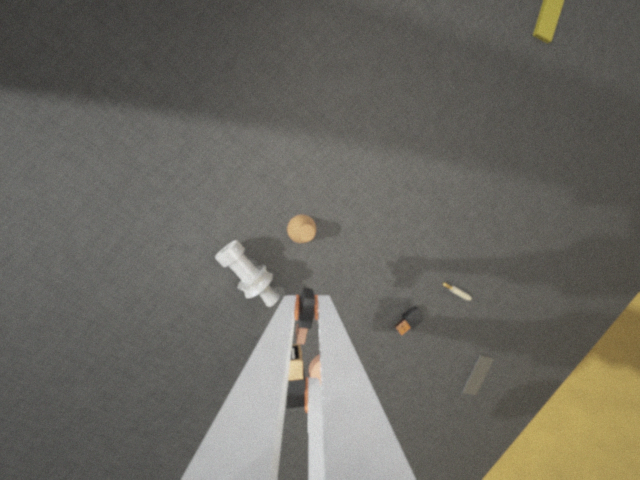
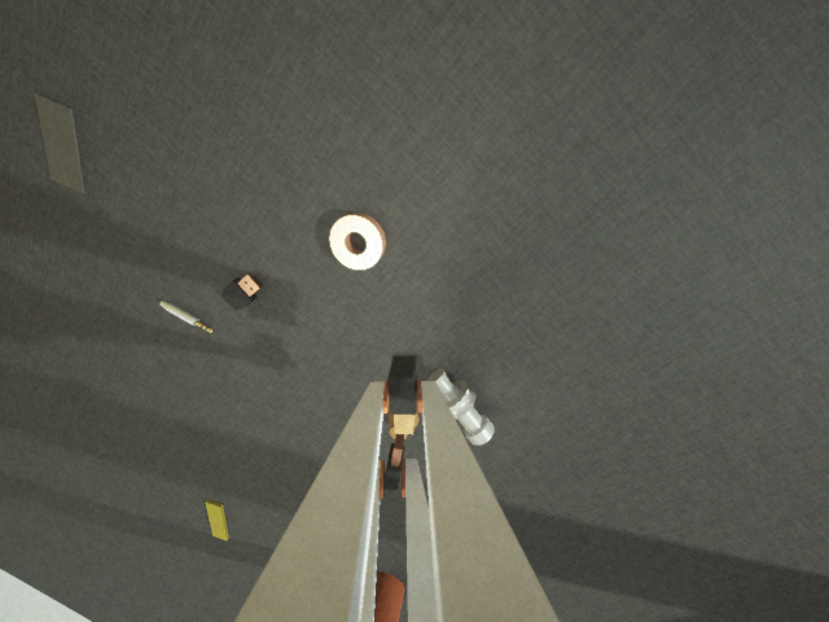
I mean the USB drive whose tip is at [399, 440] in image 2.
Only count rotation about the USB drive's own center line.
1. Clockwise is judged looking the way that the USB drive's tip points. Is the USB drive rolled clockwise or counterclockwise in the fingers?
counterclockwise
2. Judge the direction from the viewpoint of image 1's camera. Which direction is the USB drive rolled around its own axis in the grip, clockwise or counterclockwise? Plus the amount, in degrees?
6.9 degrees counterclockwise
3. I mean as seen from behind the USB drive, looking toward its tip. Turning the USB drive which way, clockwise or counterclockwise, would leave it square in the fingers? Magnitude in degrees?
6.9 degrees clockwise
